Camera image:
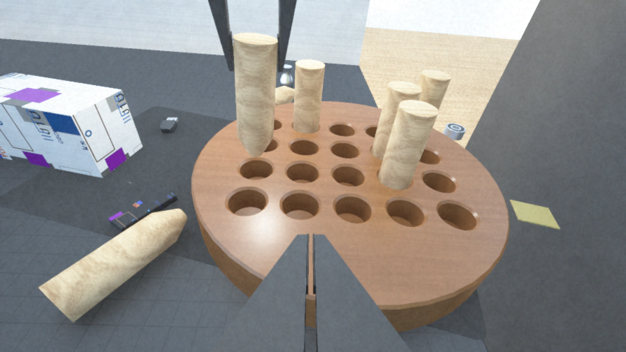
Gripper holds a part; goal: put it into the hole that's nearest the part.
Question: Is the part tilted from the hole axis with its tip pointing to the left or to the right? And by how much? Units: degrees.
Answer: left, 3°

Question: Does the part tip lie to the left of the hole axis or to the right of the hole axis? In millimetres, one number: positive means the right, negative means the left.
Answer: 0.2
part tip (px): [255, 152]
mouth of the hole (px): [256, 167]
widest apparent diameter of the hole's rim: 33 px
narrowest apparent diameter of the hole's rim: 20 px
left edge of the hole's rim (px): [239, 168]
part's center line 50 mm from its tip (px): [255, 97]
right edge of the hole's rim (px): [272, 167]
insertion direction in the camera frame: [-0.07, 0.77, 0.63]
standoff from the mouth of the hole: 16.3 mm
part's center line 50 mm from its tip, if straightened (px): [252, 97]
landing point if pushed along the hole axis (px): [256, 167]
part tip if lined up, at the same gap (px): [255, 152]
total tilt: 3°
